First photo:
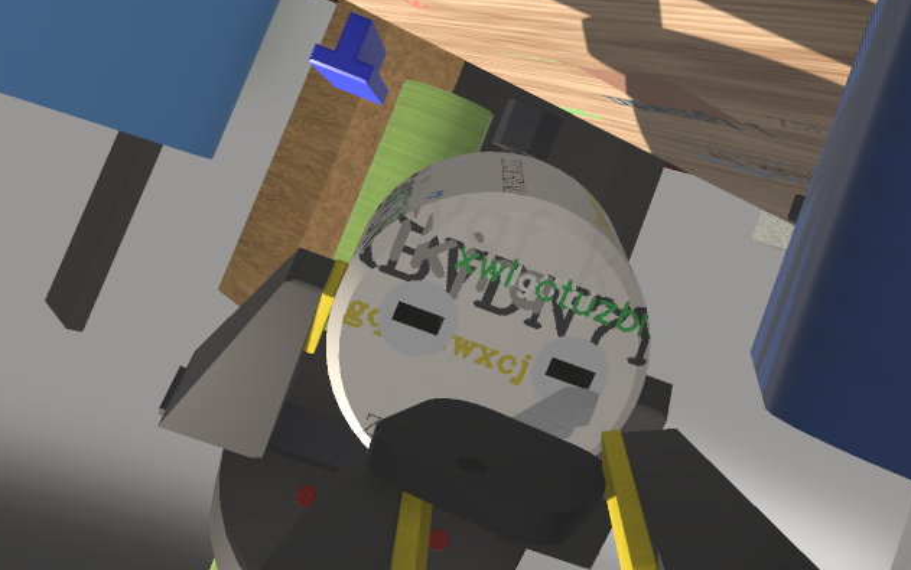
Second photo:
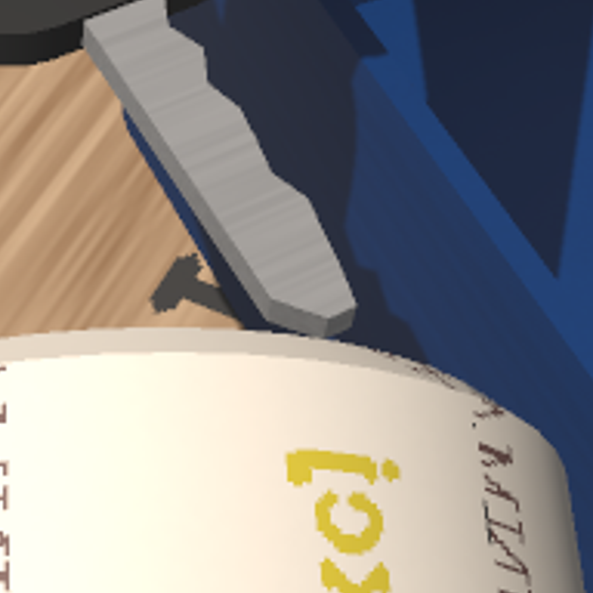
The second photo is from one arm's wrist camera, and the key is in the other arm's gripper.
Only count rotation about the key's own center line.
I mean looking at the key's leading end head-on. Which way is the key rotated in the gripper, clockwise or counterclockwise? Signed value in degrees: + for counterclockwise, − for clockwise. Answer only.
+22

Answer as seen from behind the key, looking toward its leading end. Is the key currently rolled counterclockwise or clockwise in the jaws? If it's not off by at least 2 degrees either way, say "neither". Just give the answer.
Clockwise

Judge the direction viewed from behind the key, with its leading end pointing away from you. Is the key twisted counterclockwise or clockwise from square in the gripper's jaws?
Clockwise
